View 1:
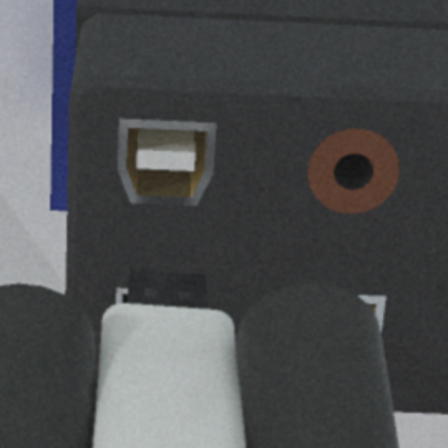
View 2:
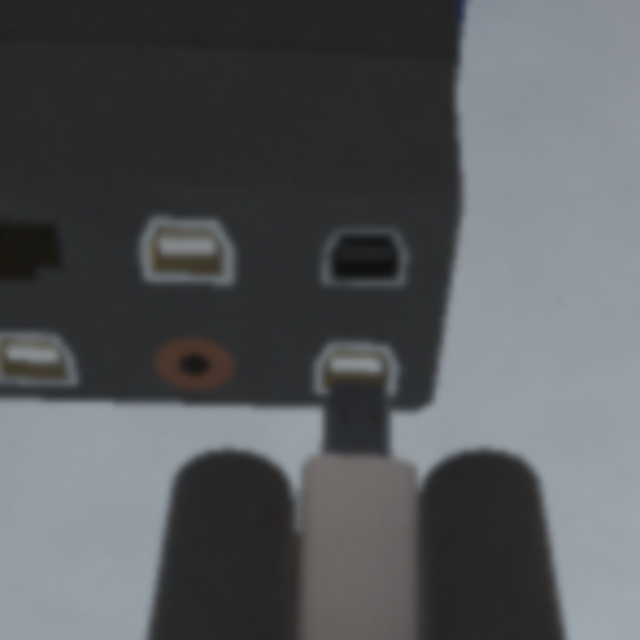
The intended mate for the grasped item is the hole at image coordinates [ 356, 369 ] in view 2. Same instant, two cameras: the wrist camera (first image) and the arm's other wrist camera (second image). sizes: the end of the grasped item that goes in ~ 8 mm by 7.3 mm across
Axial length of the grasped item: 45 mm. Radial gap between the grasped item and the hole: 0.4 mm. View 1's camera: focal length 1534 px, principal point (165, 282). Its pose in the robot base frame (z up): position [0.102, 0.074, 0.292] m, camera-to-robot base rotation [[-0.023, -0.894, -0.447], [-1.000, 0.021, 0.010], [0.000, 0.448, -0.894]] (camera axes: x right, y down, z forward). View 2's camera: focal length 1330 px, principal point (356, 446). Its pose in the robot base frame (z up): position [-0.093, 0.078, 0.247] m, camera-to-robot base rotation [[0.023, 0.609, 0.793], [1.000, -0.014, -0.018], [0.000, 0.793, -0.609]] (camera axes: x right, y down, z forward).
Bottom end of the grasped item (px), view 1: (164, 301)
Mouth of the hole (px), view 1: (165, 163)
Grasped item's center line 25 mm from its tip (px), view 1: (165, 421)
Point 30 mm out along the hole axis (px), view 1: (165, 284)
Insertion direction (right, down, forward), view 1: [0.00, -0.45, 0.89]
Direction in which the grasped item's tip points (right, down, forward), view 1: [-0.01, -0.42, 0.91]
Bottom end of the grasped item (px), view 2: (357, 399)
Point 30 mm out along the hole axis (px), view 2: (356, 564)
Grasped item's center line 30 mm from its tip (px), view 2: (356, 624)
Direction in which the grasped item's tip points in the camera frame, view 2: [0.01, -0.81, 0.59]
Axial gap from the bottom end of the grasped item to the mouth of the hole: 14 mm
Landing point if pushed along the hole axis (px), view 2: (357, 315)
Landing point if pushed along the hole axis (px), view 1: (164, 247)

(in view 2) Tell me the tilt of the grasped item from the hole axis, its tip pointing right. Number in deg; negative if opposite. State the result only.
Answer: 0.3

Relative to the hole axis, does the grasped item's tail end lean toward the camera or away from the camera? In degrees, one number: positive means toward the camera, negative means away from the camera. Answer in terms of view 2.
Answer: -1.6

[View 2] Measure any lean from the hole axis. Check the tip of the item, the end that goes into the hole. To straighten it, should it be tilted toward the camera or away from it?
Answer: Away from it

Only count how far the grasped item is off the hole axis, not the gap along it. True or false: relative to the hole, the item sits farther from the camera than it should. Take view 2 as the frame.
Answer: False

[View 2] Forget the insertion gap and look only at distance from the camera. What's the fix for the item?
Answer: Move it away from the camera.
